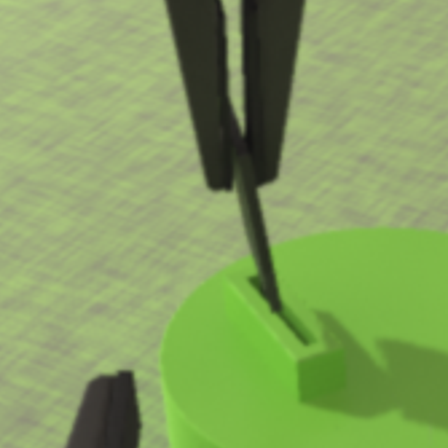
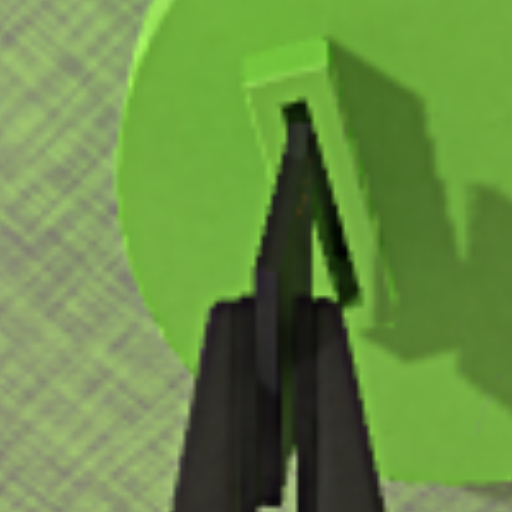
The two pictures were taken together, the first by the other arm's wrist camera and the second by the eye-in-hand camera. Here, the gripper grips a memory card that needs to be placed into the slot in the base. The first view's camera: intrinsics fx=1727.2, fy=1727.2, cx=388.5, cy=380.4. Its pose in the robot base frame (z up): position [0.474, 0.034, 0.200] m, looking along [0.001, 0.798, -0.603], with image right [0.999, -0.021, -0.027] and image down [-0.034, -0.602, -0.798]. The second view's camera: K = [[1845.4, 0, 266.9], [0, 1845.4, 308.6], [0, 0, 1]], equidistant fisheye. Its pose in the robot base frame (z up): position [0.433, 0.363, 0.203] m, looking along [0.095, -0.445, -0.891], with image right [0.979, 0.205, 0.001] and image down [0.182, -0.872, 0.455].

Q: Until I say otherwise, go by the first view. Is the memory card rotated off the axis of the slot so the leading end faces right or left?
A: Right
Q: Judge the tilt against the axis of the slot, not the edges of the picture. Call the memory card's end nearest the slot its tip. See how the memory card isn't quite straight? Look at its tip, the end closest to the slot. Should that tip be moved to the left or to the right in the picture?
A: Left
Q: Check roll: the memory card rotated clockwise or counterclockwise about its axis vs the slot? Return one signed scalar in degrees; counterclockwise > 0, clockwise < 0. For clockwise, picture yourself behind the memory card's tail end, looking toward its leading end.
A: -15
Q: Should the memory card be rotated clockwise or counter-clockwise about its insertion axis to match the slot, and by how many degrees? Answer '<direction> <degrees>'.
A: counter-clockwise 15
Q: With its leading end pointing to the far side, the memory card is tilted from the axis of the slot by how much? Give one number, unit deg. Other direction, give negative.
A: 3
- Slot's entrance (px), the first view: [281, 309]
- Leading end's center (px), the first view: [264, 273]
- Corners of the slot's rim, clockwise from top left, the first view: [245, 278], [259, 273], [319, 341], [304, 346]
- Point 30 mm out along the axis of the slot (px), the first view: [269, 161]
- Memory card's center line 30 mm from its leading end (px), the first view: [233, 128]
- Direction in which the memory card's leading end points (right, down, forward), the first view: [0.13, 0.76, 0.64]
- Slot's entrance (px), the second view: [323, 208]
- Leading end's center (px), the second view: [302, 230]
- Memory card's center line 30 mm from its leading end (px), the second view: [270, 382]
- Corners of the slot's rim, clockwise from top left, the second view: [279, 105], [306, 99], [364, 305], [339, 311]
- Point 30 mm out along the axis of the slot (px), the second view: [332, 341]
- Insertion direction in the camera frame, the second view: [0.00, -0.45, 0.89]
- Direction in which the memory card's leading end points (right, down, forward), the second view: [0.11, -0.48, 0.87]
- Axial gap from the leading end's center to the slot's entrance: 7 mm
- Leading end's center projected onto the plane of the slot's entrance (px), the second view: [301, 201]
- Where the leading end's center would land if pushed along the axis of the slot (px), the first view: [267, 308]
